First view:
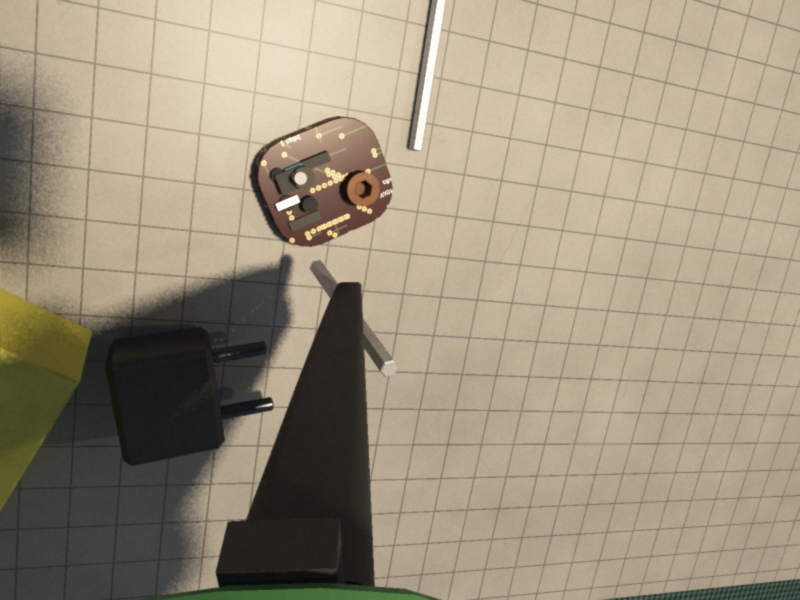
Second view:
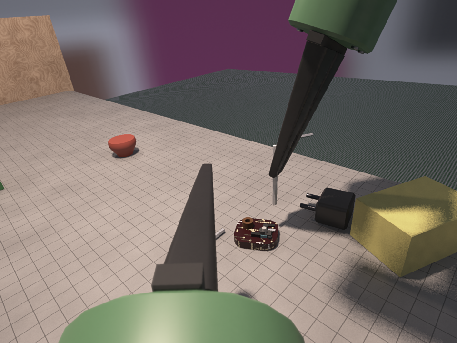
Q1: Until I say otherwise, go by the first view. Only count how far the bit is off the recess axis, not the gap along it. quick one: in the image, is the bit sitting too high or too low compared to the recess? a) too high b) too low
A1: b
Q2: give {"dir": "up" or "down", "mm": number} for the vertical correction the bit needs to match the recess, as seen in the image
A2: {"dir": "up", "mm": 19.3}
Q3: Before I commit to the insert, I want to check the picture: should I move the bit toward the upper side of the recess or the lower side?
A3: Move it toward the upper side in the picture.
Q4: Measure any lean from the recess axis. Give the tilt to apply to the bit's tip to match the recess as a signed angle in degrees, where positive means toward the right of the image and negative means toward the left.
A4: +4°
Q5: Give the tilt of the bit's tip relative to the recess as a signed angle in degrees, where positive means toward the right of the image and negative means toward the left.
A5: -4°
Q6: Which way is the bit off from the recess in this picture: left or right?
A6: left
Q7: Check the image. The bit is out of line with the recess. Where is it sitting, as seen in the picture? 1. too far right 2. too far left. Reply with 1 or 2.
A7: 2
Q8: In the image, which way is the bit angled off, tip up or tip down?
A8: Tip up
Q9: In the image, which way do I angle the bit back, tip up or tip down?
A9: Tip down
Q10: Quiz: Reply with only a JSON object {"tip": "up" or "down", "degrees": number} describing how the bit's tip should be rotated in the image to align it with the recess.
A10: {"tip": "down", "degrees": 11}
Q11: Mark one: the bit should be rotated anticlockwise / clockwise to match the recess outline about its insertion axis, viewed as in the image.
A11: anticlockwise
